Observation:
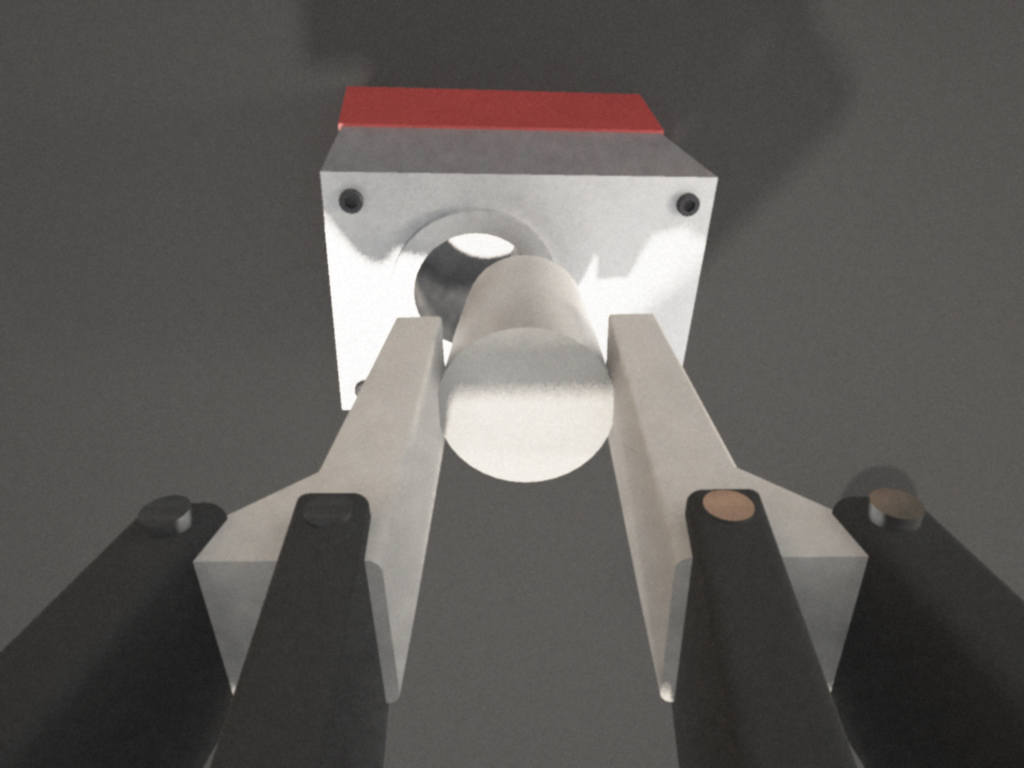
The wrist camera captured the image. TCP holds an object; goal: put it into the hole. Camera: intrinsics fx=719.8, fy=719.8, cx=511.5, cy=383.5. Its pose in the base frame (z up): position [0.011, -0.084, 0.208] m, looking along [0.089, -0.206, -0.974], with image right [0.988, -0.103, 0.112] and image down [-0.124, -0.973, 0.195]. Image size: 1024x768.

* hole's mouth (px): (475, 292)
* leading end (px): (524, 311)
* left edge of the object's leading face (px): (468, 320)
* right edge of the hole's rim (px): (535, 280)
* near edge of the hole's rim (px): (462, 235)
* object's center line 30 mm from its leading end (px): (525, 383)
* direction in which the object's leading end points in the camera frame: [0.01, -0.47, 0.88]
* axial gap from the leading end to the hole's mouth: 11.6 mm
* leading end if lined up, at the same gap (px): (478, 316)
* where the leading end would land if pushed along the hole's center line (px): (518, 287)
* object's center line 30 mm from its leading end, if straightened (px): (546, 390)

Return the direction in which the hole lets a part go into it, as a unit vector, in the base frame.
[0.04, 0.34, -0.94]

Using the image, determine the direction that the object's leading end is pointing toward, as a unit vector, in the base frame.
[0.15, 0.28, -0.95]

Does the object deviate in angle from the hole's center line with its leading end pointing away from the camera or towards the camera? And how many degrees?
away, 4 deg

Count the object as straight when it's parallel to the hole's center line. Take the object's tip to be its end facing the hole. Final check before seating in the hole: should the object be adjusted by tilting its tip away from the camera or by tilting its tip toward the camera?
It should be adjusted by tilting its tip 4° toward the camera.

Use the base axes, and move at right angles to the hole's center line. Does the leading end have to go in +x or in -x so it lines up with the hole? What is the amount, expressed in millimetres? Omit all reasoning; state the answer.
-x, 9.1 mm

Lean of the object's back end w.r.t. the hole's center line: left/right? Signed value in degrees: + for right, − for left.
-6

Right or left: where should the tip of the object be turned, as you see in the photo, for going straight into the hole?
left
